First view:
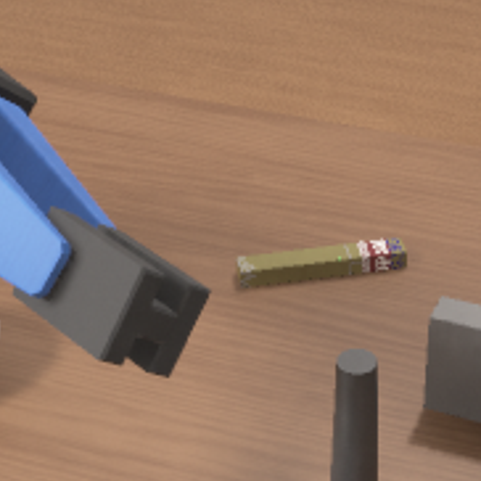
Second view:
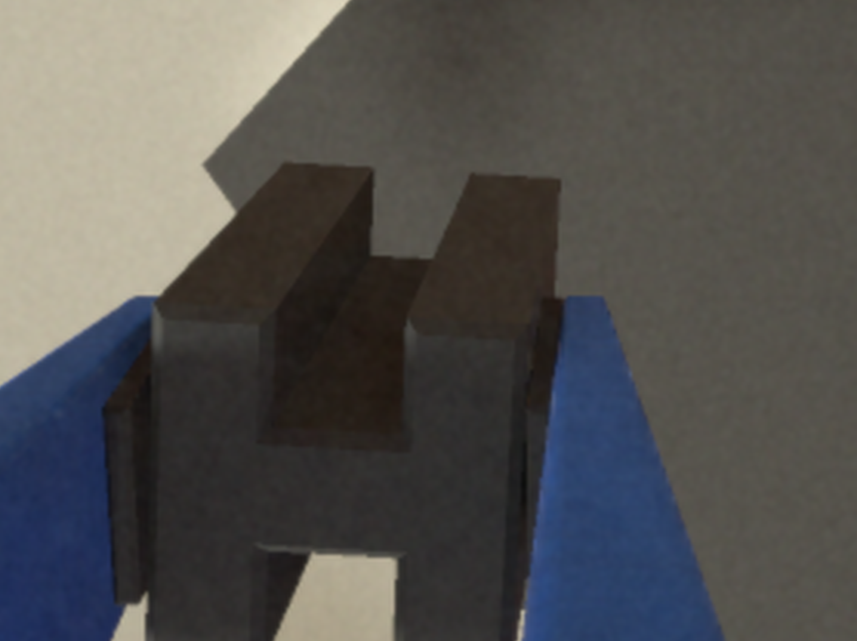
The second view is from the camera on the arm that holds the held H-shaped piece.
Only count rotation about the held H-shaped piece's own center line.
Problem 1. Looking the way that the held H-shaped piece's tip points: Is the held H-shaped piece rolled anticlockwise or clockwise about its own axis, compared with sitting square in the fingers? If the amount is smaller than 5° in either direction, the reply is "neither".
neither
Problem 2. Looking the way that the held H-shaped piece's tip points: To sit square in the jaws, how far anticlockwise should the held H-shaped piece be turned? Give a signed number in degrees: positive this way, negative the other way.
+3
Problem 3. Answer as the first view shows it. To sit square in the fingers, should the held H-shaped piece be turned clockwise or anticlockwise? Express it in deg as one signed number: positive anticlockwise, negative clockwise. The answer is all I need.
-3
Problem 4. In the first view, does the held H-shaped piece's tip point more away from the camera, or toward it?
Toward
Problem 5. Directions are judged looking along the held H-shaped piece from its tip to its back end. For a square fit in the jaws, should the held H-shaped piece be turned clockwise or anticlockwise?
Clockwise
